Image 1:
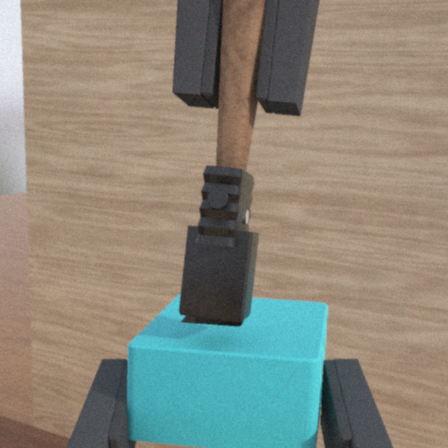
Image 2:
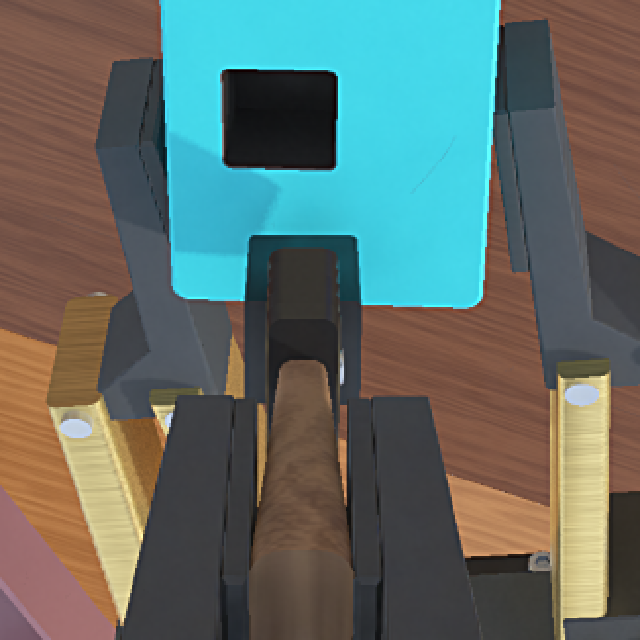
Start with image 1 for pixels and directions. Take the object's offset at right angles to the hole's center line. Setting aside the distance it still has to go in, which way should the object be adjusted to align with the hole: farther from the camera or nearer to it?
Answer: Farther
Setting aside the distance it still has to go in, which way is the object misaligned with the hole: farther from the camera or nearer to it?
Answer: Nearer
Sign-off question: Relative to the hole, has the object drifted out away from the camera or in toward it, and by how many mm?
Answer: In toward the camera, 19 mm
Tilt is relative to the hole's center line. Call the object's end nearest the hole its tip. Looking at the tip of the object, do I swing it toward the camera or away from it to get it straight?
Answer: Away
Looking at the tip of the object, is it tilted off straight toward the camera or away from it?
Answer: Toward
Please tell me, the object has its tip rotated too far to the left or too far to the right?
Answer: Too far to the left.
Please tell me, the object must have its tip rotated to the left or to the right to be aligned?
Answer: To the right.
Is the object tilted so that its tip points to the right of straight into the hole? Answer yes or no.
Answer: no
